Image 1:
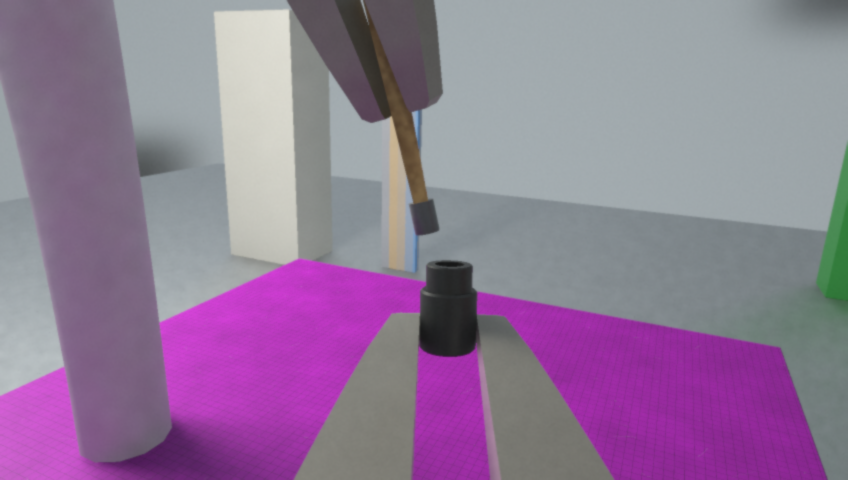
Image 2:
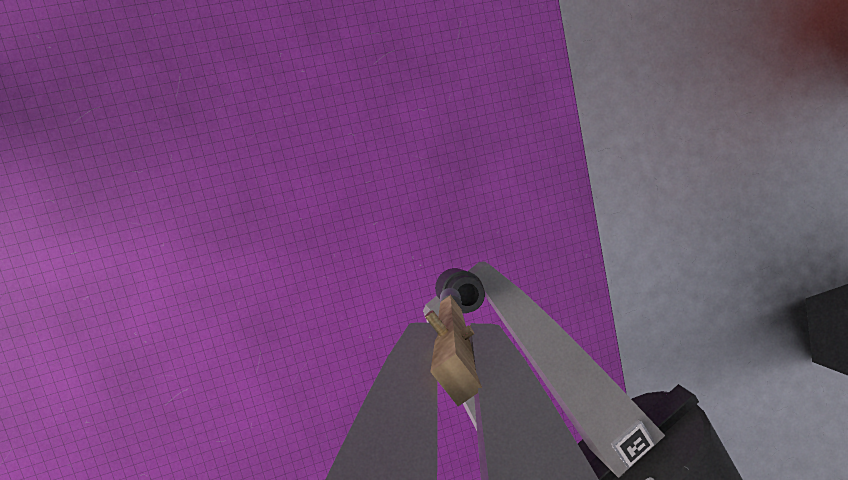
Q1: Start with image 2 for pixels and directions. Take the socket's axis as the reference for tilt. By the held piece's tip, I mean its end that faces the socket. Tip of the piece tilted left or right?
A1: Right

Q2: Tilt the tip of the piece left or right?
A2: Left

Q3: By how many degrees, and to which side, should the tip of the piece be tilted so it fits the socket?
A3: 10° to the left

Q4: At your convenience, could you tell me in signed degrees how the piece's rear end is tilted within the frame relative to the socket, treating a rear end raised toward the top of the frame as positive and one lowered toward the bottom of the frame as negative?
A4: -9°

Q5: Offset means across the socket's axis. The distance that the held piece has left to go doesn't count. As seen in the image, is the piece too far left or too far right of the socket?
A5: Too far left

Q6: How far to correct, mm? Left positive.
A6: -8.0 mm

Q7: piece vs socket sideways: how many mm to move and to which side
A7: 8.0 mm, right
